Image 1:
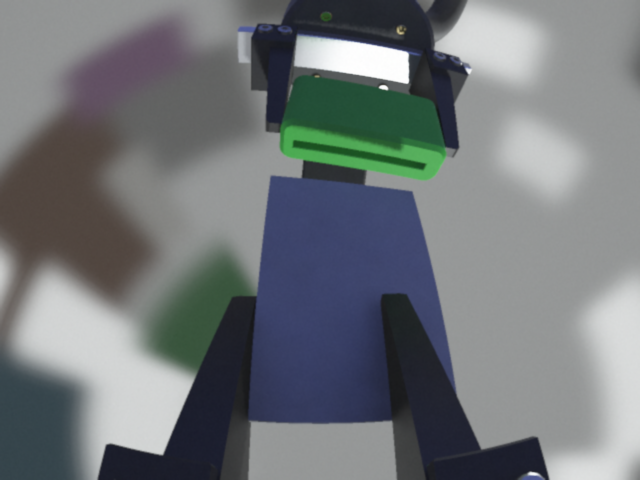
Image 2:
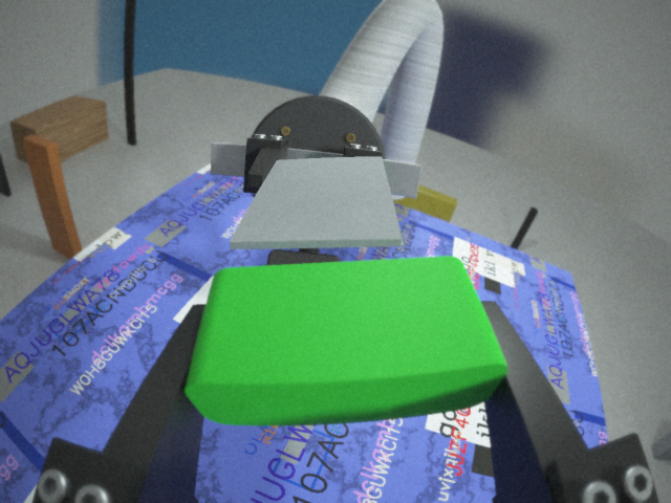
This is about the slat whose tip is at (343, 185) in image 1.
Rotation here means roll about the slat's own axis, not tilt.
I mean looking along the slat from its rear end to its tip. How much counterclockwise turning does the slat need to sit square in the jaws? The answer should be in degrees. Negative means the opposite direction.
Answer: 9

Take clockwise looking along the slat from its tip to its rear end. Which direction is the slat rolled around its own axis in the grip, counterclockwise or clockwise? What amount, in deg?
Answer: Counterclockwise, 9 degrees

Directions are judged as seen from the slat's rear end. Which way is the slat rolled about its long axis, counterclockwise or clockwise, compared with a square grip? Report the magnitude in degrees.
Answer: Clockwise, 9 degrees

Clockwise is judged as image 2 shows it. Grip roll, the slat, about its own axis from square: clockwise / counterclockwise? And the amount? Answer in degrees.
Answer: Counterclockwise, 9 degrees
